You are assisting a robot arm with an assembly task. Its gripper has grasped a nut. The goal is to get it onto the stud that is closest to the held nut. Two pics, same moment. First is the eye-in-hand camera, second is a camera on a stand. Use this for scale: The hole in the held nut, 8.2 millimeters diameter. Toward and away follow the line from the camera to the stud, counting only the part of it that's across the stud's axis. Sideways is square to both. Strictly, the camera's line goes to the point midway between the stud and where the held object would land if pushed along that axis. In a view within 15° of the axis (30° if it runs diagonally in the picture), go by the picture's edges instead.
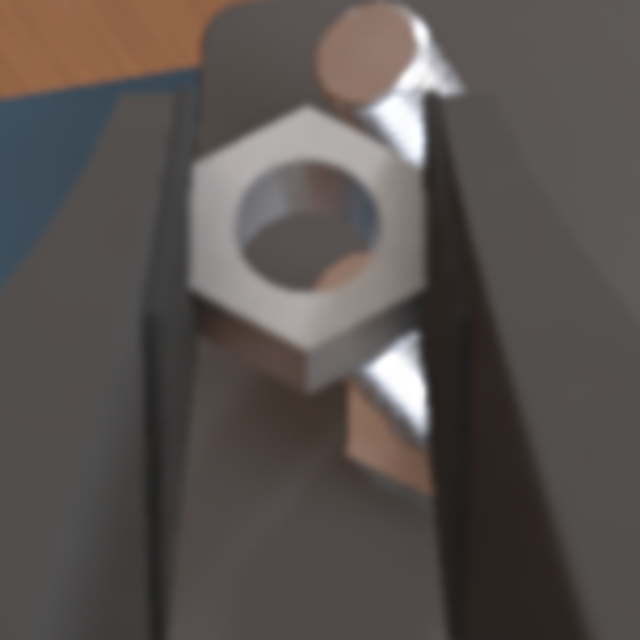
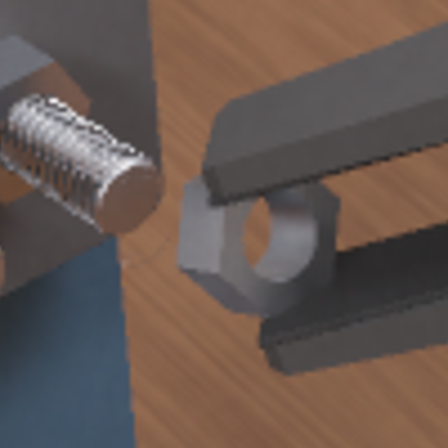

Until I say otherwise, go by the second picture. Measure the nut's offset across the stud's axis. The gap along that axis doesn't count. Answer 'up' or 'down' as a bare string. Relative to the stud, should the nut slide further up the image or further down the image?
down

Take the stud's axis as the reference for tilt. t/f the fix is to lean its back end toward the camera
false

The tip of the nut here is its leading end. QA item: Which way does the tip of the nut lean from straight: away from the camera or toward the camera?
The tip leans 16° away from the camera.

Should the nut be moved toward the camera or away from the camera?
toward the camera

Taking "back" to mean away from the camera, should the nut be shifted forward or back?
forward

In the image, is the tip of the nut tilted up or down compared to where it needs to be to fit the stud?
down
